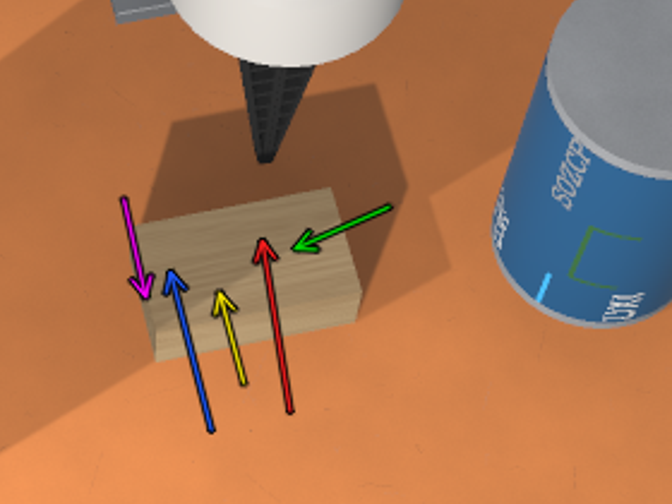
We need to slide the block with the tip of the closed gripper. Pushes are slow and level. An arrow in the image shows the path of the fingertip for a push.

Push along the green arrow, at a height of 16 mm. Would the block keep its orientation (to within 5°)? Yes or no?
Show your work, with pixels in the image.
The push goes from (389, 206) to (295, 248).
In the image, it goes mostly left.
The center of mass is at (243, 274).
The push's line passes through the center of mass.
Pushing left, through the center of mass, slides it with almost no turn.
Answer: Yes
